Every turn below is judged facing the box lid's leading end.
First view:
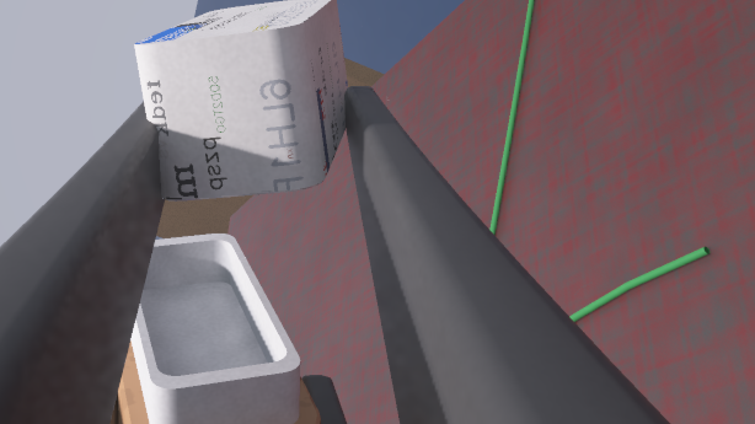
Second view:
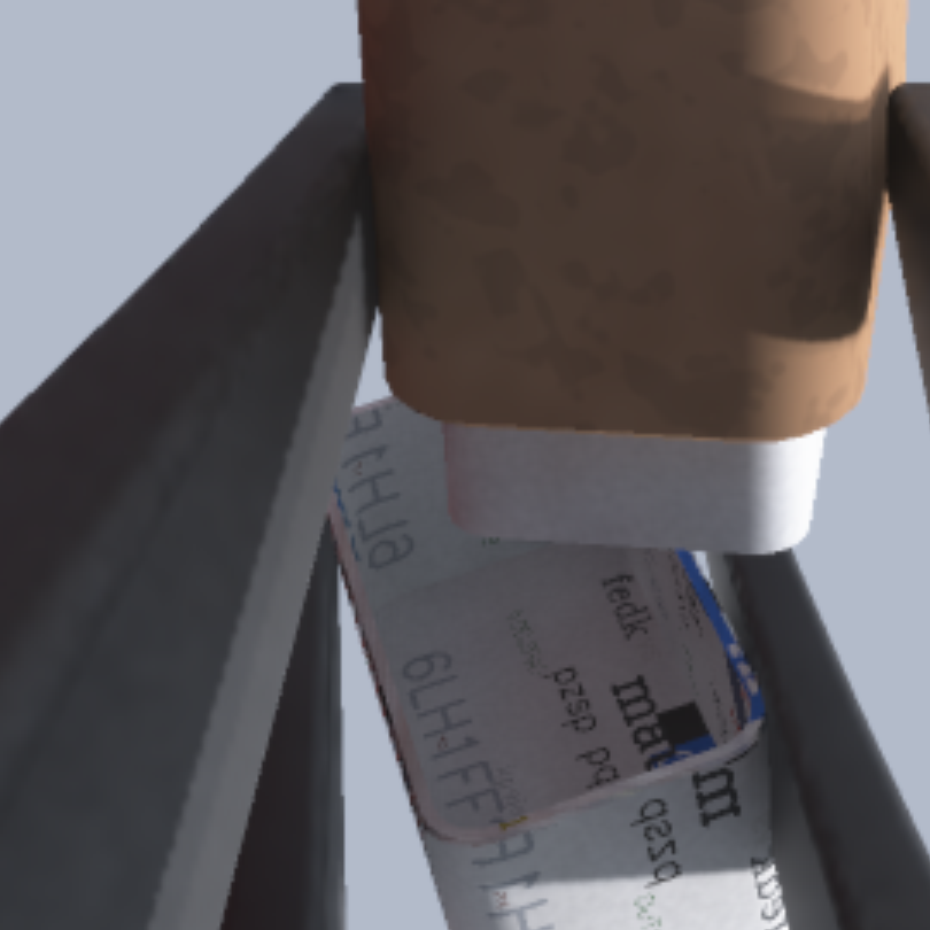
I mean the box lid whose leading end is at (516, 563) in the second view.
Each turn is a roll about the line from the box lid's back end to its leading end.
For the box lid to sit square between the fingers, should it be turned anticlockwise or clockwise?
Clockwise
